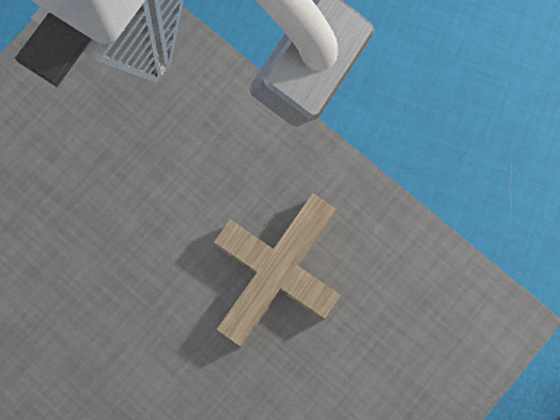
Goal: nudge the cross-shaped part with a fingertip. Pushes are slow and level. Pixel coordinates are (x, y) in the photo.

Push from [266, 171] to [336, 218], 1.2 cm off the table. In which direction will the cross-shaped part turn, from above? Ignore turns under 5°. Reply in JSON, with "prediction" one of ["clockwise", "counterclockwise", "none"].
{"prediction": "clockwise"}
